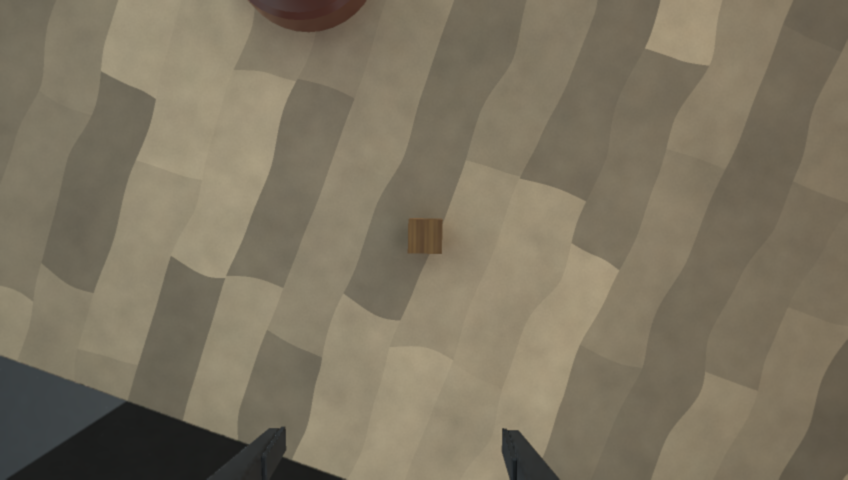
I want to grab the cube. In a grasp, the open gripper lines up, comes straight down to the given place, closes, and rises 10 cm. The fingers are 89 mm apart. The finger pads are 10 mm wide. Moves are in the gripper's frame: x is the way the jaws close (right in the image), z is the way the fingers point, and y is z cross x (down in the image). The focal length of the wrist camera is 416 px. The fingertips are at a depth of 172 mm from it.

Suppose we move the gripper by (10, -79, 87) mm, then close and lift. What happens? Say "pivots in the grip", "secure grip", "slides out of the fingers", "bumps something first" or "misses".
secure grip

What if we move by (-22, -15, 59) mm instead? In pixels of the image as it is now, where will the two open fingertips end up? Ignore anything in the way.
(283, 352) and (444, 353)

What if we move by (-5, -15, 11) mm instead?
(281, 390) and (485, 392)

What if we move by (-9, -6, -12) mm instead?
(252, 439) and (484, 441)

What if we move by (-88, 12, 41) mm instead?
(144, 414) and (315, 415)
